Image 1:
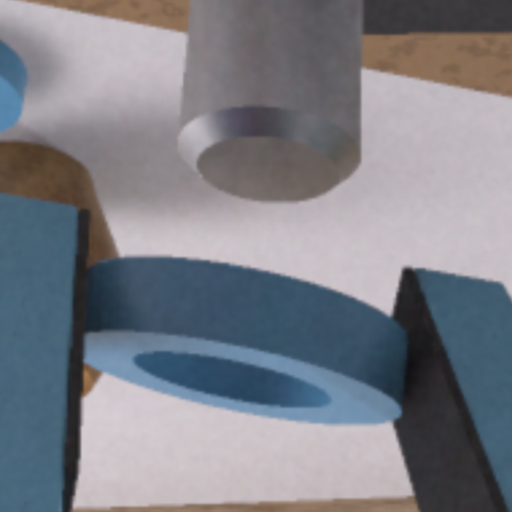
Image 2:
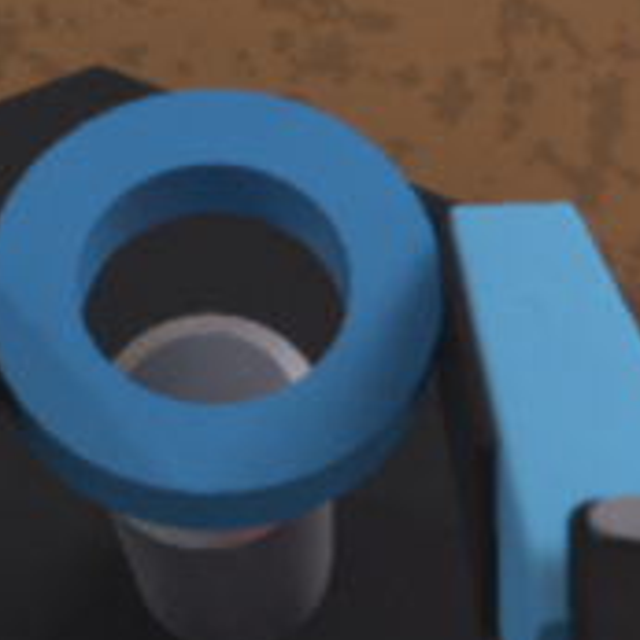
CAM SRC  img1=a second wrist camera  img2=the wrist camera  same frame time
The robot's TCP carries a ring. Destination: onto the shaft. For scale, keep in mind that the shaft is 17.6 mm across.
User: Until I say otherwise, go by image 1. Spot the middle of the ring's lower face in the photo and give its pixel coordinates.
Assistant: [241, 307]

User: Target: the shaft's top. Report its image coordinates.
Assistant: [267, 170]

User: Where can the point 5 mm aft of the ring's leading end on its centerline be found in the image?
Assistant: [233, 363]

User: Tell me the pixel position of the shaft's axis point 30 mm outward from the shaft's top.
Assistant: [251, 499]

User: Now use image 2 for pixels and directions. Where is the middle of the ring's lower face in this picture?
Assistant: [213, 326]

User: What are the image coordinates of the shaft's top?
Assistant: [206, 422]

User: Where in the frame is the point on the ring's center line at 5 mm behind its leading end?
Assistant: [213, 291]

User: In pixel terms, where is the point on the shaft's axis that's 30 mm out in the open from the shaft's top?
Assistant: [181, 290]

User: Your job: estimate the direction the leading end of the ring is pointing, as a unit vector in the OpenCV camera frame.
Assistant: [-0.04, 0.53, 0.85]

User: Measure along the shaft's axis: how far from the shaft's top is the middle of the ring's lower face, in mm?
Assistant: 12.5 mm

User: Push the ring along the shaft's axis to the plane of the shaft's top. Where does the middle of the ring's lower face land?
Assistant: [222, 378]

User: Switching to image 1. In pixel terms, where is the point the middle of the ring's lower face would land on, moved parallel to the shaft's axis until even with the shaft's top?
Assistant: [248, 183]

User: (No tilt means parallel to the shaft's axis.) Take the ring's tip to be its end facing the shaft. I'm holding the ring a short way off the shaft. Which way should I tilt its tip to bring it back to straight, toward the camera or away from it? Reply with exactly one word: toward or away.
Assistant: away

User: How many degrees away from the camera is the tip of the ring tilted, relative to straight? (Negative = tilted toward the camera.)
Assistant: -9°

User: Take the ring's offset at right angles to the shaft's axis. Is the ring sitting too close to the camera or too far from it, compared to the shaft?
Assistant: Too far

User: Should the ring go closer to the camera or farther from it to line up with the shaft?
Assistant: Closer

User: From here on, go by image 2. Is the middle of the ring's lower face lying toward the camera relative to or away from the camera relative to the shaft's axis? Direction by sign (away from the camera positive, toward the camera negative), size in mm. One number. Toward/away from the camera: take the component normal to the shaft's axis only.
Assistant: +3.0

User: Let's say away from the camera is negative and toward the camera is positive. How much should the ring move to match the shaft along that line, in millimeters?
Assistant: +3.0 mm

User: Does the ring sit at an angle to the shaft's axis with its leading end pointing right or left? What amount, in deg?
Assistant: Left, 4°
